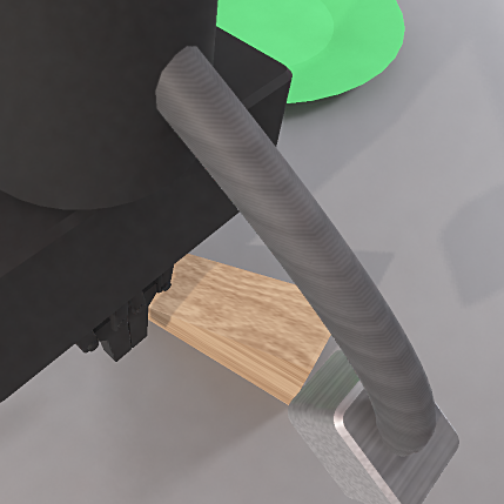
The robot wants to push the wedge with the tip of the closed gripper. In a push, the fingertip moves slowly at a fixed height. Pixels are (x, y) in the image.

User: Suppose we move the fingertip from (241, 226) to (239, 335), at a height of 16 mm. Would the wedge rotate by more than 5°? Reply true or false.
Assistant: true
